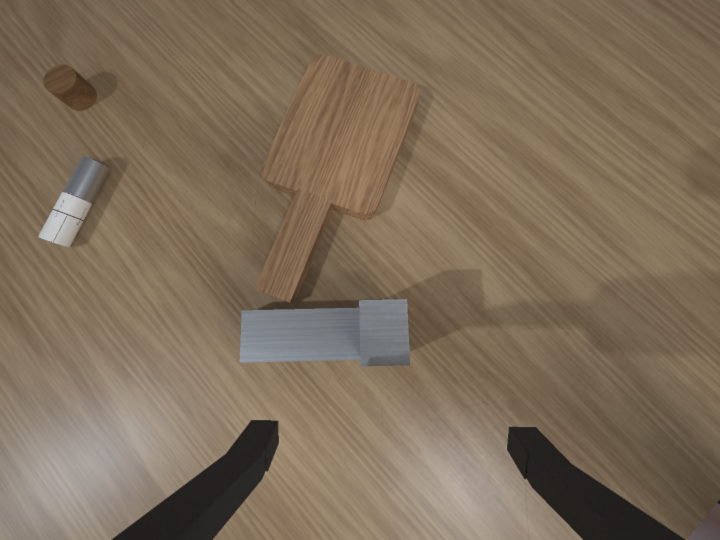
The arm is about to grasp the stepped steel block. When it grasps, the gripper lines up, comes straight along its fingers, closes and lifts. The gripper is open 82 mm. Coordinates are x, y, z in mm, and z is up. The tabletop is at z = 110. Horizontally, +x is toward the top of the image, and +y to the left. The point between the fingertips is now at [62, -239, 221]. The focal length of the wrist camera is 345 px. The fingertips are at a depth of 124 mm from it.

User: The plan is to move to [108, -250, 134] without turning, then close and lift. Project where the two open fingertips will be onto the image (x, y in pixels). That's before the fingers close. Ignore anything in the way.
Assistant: [334, 316] and [464, 318]

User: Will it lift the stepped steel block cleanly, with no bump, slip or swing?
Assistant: Yes.
